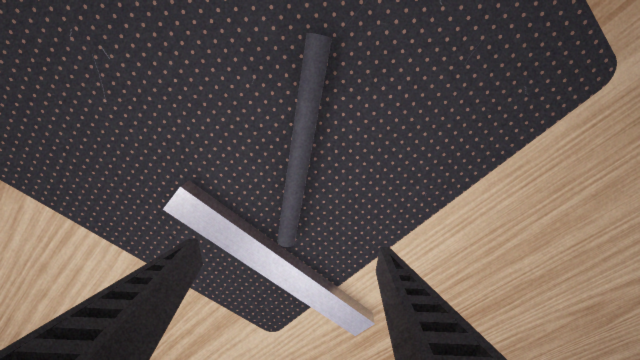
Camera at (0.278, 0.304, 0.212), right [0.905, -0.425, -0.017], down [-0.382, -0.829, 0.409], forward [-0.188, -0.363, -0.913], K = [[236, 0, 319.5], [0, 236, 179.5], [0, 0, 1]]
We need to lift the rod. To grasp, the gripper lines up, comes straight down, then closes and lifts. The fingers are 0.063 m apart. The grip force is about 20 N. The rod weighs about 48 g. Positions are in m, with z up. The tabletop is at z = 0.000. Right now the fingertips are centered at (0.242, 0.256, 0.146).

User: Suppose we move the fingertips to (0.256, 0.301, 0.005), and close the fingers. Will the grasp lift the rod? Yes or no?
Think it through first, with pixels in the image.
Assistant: Open fingertips: (262, 89) and (339, 93)
Their height above the table: 0.005 m
Way in: clear.
The fingers overlap it by 0.014 m from their tips.
Width at the pads: 0.019 m
Once gripped, the pads press on it about 5° from head-on.
Weight: about 48 g
Center of mass: (299, 157), 0.056 m horizontally from the middle of where it's gripped
The pads can hold that.
Answer: Yes

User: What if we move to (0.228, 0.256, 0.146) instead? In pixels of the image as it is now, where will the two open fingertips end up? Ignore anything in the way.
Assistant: (168, 265) and (339, 272)
